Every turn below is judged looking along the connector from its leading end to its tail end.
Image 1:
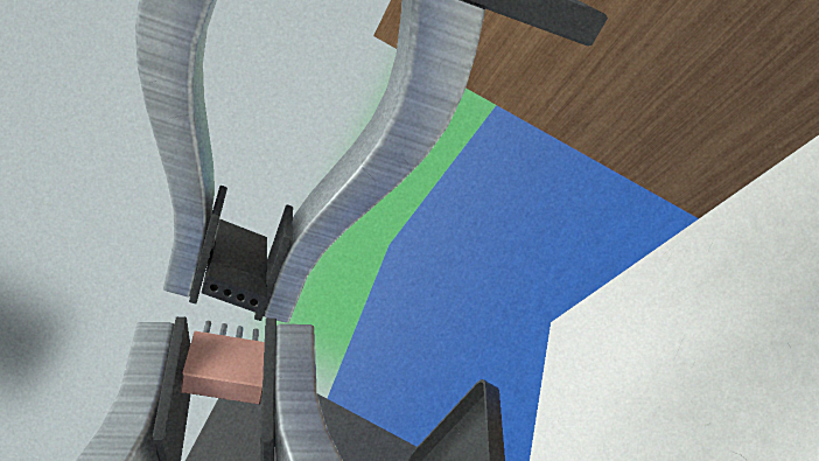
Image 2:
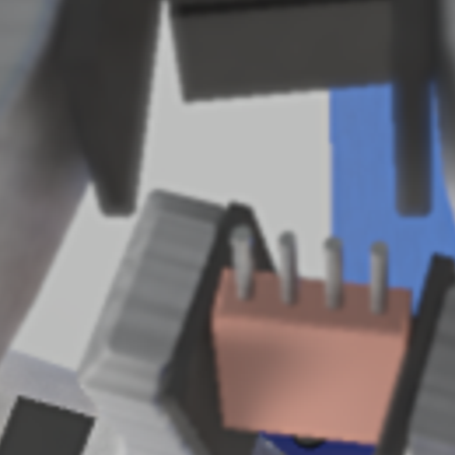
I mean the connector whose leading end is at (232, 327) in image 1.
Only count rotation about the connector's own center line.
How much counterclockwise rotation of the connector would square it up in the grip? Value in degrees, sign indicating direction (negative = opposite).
-10

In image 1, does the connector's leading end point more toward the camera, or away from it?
away
